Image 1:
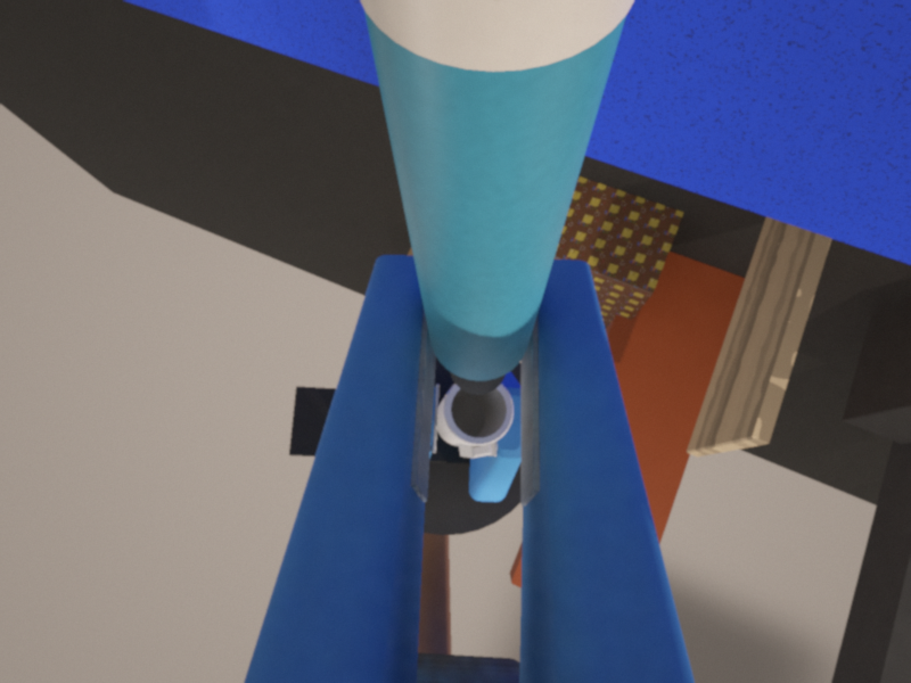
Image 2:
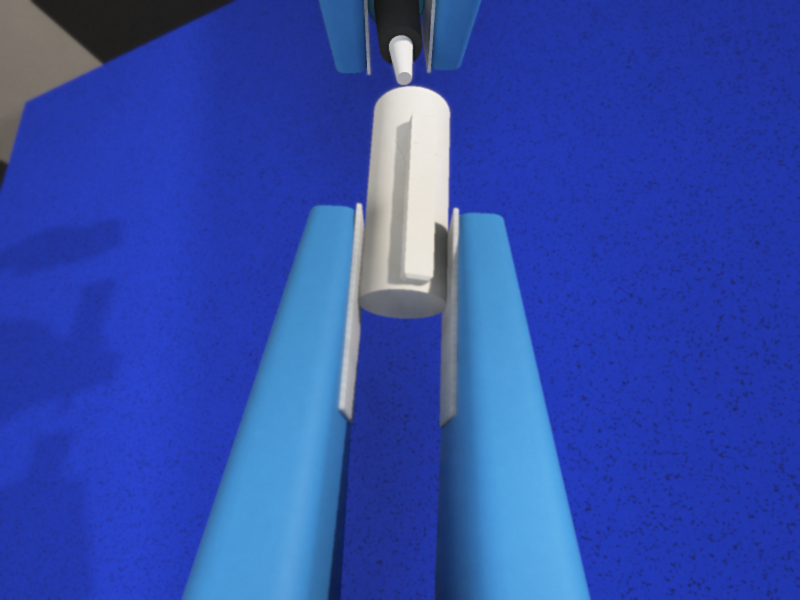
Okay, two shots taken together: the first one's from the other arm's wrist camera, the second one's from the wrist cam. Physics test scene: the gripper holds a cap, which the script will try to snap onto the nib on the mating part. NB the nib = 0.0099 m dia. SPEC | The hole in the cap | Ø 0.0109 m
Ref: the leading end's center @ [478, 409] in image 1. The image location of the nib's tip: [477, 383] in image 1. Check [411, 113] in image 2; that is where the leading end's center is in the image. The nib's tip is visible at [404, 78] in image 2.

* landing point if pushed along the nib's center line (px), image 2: [407, 70]
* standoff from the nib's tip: 12.1 mm
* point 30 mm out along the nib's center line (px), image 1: [475, 418]
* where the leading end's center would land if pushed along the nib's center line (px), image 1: [480, 394]
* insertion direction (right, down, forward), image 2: [-0.07, -0.88, 0.47]
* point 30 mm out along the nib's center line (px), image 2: [416, 197]
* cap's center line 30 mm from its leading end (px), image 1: [464, 417]
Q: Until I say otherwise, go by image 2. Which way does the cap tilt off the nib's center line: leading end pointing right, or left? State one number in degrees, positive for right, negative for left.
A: 7
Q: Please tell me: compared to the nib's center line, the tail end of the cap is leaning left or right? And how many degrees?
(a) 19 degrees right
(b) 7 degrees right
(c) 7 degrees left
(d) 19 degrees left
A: c
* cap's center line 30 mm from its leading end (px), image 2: [404, 264]
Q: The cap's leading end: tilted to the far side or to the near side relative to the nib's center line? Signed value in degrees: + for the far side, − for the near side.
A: -8
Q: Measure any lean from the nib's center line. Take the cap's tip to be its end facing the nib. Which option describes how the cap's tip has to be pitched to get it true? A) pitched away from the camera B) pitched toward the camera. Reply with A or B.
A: A
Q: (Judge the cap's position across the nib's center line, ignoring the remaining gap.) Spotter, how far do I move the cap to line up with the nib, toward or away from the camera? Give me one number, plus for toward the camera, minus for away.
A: -1.8 mm
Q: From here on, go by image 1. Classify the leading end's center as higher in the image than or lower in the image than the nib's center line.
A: lower
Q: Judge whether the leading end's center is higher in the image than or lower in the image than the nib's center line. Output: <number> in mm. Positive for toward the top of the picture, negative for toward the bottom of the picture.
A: -1.9
